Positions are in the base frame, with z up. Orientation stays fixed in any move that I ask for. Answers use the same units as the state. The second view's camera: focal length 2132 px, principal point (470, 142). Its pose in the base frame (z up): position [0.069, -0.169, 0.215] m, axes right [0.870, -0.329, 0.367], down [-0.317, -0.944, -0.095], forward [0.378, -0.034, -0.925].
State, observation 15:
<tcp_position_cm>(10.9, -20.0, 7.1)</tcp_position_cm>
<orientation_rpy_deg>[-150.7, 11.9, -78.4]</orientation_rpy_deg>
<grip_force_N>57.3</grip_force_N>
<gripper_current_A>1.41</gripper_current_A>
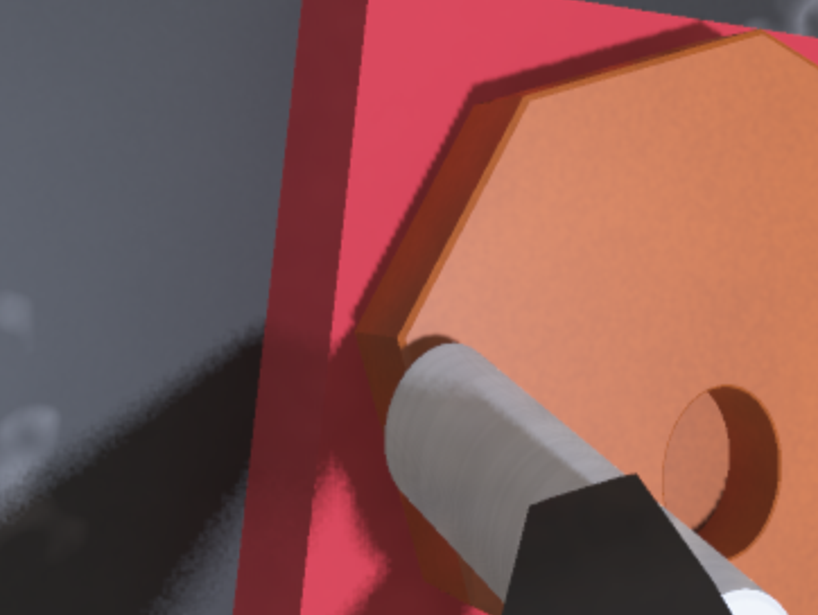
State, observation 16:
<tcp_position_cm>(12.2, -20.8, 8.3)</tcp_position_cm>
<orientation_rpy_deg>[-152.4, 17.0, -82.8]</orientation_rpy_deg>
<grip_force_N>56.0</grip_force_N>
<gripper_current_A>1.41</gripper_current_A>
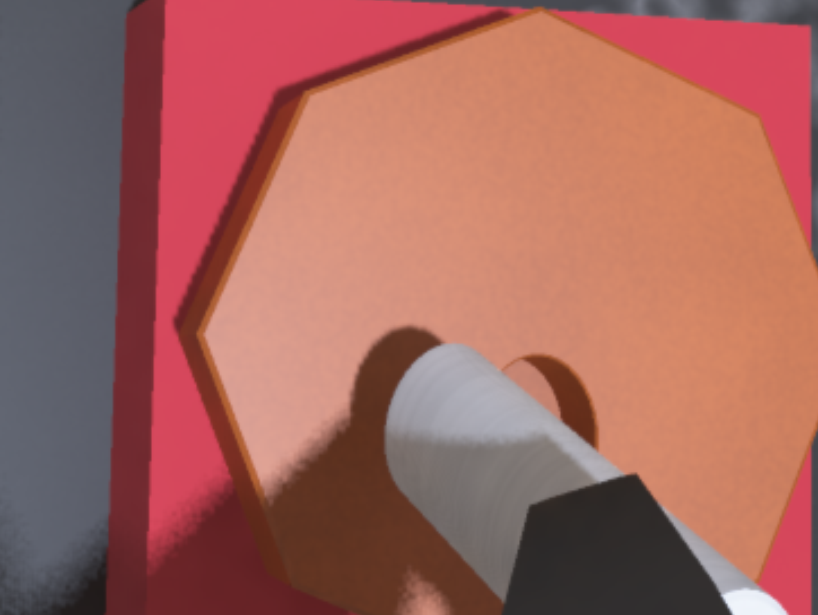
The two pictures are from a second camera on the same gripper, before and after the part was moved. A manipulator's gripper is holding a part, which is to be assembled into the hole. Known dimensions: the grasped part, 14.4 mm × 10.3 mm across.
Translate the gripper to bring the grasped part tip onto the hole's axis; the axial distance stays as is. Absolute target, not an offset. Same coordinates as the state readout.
(13.3, -21.4, 8.4)
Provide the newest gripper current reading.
1.41 A
